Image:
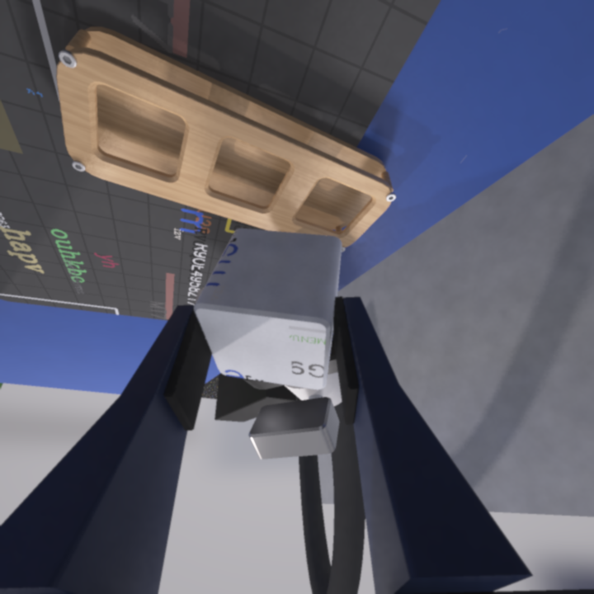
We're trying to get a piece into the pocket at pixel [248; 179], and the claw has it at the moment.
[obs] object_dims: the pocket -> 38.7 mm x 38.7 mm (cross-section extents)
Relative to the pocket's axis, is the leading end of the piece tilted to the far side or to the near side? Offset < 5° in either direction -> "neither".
Far side
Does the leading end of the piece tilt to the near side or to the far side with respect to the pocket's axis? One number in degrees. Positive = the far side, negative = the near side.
11
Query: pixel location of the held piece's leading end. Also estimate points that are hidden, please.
(289, 271)
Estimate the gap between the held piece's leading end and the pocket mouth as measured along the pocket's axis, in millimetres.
82.3 mm
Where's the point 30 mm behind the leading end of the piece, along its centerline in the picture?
(269, 338)
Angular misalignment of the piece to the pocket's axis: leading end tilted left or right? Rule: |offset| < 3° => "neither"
Right
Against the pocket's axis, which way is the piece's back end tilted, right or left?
Left
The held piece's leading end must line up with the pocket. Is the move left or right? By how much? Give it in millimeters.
Left, 19.6 mm
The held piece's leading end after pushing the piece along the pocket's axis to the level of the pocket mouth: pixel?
(286, 137)
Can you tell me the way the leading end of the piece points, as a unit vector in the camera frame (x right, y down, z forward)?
[0.18, -0.71, 0.68]
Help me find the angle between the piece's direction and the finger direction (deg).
13°
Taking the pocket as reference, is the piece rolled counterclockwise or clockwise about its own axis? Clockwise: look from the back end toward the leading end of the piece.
Counterclockwise
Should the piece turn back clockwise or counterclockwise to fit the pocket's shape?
clockwise
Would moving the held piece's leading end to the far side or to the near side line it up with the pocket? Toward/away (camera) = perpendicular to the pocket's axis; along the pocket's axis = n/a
Far side
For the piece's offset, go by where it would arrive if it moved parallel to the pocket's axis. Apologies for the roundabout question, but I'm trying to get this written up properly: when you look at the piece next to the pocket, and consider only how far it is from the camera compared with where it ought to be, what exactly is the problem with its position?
It's too close to the camera
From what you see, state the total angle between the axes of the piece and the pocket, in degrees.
17°
